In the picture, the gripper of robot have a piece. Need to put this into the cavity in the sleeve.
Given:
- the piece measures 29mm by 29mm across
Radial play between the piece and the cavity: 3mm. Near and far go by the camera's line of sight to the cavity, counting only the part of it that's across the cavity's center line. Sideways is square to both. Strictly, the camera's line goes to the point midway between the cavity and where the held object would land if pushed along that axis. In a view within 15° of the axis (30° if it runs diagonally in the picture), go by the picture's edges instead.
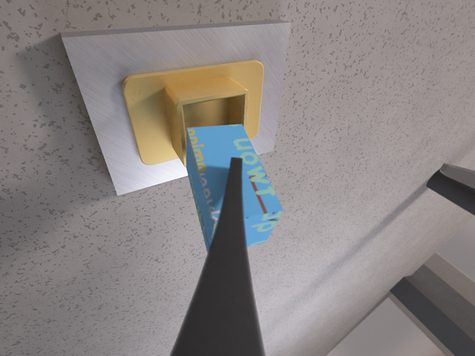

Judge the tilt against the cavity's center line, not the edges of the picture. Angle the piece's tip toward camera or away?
away
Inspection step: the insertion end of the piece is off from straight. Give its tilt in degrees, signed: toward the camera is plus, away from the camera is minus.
4°
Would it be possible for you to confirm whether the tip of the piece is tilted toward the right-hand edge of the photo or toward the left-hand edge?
It is tilted toward the right-hand edge.
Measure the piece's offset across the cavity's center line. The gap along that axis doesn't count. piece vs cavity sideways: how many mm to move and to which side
7.4 mm, right
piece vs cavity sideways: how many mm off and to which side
7.4 mm, left
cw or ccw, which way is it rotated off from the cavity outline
cw
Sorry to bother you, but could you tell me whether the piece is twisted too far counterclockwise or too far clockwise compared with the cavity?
Clockwise
